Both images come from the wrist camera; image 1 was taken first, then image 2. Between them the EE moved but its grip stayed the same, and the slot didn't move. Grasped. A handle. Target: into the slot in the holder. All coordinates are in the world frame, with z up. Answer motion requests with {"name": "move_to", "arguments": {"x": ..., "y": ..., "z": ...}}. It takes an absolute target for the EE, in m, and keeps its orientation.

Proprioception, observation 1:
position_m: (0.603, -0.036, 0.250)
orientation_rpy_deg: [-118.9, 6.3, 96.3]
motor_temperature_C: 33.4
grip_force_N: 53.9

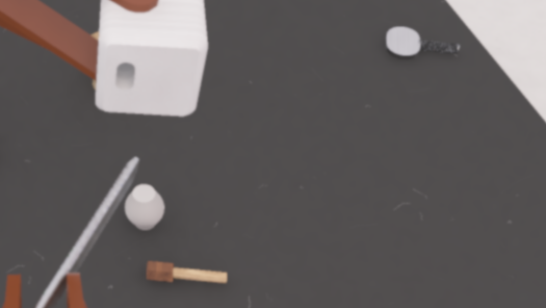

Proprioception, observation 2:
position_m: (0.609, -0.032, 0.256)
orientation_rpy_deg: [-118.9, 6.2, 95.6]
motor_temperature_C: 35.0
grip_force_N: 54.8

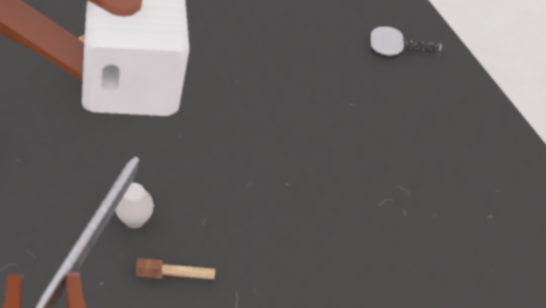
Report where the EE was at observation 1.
(0.603, -0.036, 0.250)
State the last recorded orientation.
[-118.9, 6.2, 95.6]
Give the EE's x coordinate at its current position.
0.609 m
